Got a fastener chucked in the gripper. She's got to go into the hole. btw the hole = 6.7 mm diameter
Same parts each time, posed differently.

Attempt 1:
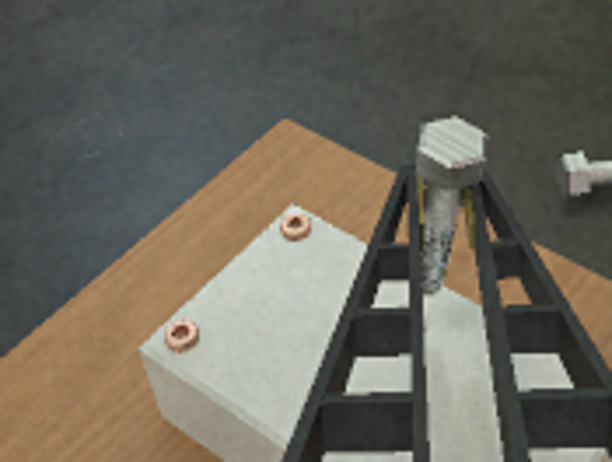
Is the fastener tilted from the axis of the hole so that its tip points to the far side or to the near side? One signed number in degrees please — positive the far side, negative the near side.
0
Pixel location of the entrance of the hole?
(408, 322)
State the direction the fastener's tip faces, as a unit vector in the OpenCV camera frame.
[-0.11, 0.70, 0.70]

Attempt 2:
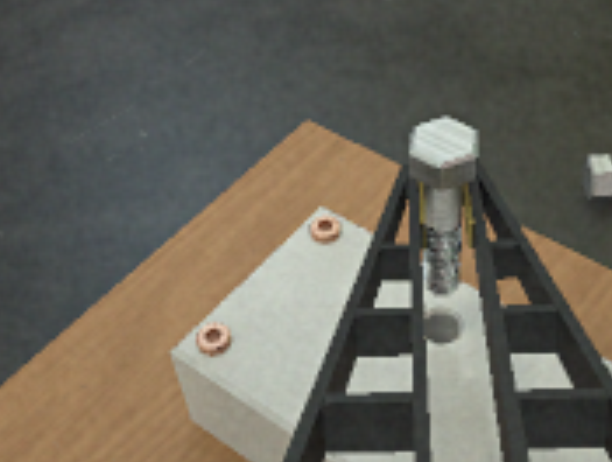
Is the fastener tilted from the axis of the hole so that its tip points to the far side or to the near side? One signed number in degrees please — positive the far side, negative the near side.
0
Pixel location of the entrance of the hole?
(441, 325)
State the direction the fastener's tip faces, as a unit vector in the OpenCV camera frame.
[0.02, 0.70, 0.71]

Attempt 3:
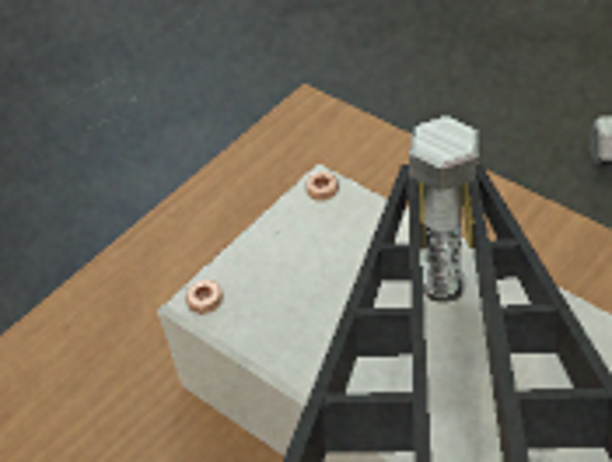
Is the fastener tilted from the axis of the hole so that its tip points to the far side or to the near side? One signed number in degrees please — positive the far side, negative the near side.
0
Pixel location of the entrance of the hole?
(443, 283)
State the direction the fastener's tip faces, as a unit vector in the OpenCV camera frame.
[0.01, 0.70, 0.71]

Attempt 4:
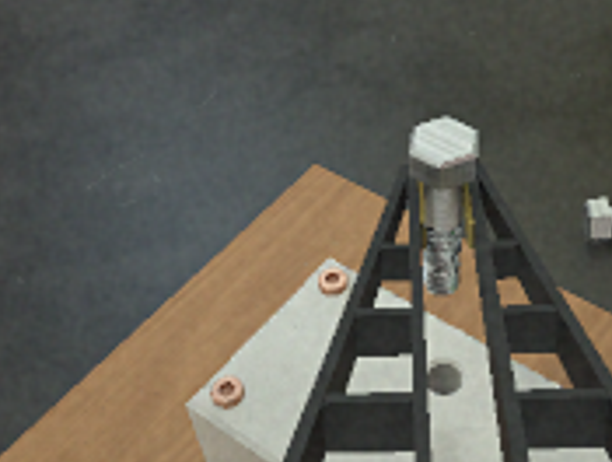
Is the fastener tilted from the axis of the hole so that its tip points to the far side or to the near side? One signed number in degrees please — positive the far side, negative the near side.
0
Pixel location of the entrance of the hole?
(443, 376)
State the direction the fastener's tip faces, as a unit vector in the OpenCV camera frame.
[0.02, 0.70, 0.71]

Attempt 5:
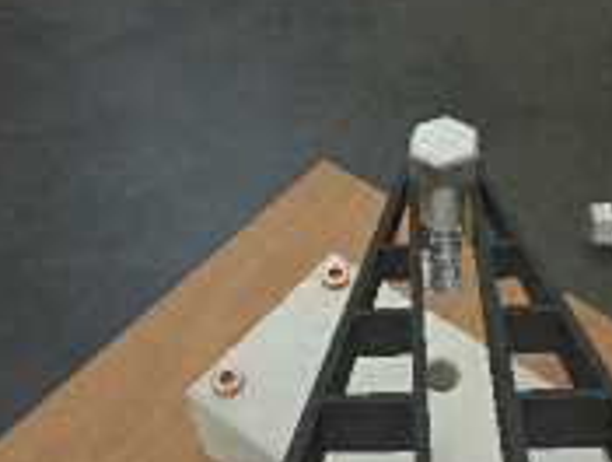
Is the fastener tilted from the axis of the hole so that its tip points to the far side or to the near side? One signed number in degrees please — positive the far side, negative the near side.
0
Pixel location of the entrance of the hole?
(441, 374)
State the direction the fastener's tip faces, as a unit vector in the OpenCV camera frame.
[0.02, 0.70, 0.71]

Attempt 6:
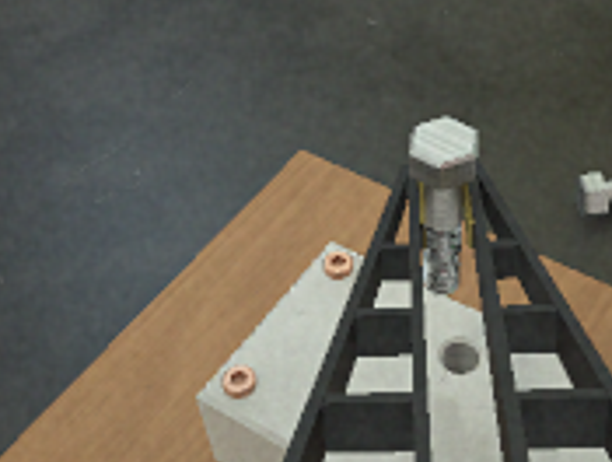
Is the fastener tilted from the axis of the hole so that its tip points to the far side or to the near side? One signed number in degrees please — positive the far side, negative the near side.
0
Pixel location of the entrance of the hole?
(460, 355)
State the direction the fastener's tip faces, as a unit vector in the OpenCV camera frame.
[0.02, 0.70, 0.71]

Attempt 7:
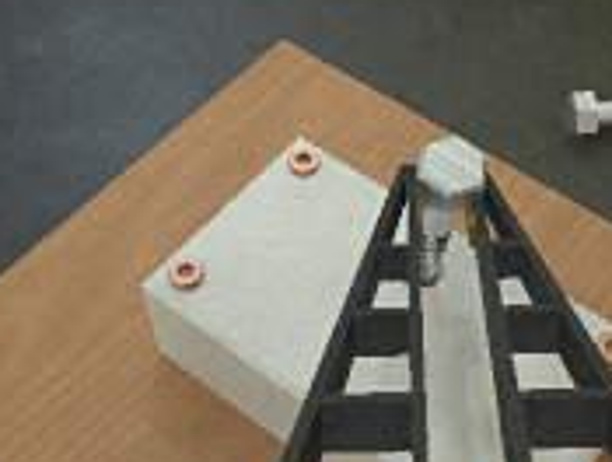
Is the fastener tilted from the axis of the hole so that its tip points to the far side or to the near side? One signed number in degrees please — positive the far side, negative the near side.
7
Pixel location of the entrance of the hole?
(420, 268)
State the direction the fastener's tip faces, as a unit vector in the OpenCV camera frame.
[-0.13, 0.51, 0.85]

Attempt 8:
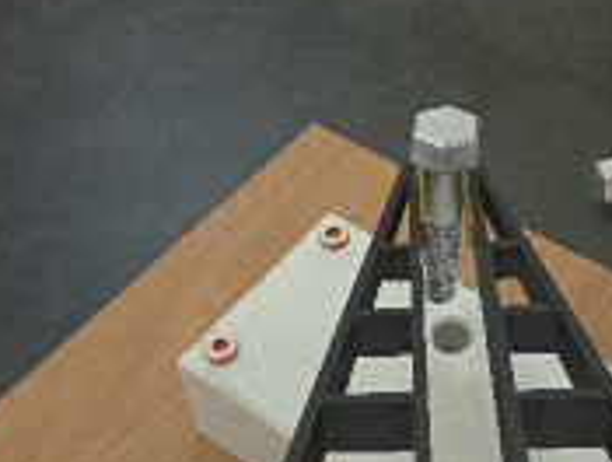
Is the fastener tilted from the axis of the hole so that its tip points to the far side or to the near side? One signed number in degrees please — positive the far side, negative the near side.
-9
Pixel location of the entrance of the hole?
(451, 335)
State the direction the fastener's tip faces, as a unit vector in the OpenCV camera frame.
[-0.02, 0.81, 0.59]
